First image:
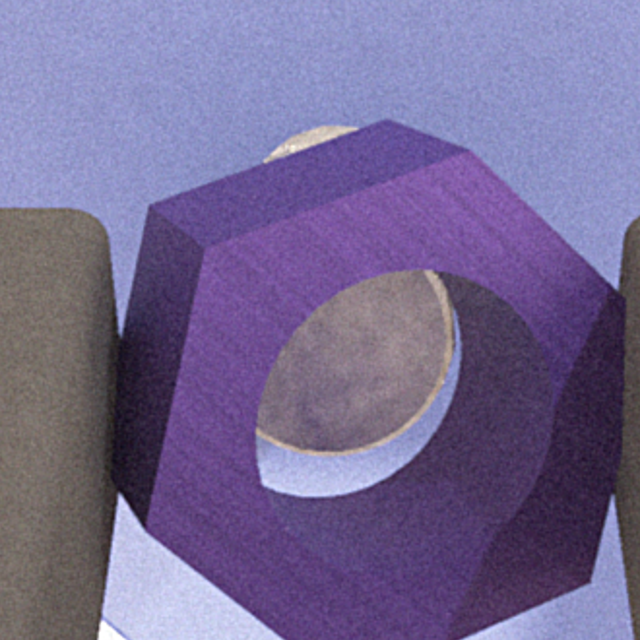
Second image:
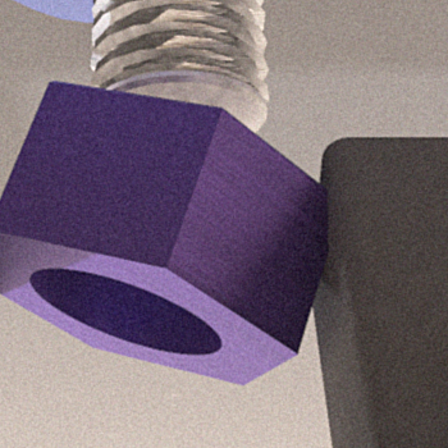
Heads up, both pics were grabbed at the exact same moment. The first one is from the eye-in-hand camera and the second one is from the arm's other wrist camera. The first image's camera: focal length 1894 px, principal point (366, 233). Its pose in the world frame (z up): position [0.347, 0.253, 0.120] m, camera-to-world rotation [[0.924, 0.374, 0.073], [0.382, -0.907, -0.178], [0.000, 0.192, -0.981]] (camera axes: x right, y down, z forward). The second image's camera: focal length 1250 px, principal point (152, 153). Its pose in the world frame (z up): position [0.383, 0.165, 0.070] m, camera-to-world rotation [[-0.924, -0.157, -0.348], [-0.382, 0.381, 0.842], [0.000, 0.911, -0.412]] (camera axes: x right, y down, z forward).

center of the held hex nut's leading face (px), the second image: (177, 168)
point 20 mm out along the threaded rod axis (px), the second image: (182, 426)

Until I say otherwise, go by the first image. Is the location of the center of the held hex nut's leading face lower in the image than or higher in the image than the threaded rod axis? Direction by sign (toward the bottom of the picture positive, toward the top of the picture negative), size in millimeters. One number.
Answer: 0
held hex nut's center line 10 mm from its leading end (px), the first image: (406, 423)
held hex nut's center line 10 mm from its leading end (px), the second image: (126, 310)
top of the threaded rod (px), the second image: (179, 120)
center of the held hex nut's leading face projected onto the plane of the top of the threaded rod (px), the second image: (176, 119)
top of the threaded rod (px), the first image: (328, 339)

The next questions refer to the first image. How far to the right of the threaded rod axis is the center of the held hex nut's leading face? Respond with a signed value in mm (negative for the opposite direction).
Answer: 0
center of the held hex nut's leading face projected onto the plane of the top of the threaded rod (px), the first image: (331, 342)
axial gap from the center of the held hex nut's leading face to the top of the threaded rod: 3 mm
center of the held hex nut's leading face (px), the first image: (329, 361)
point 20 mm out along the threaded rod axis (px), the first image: (317, 477)
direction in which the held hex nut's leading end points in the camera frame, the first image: [-0.32, -0.18, 0.93]

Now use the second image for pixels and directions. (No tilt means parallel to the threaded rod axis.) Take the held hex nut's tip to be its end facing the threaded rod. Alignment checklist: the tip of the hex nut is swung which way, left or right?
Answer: right

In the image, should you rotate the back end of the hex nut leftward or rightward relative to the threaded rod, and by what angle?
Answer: Rightward, 18.8°
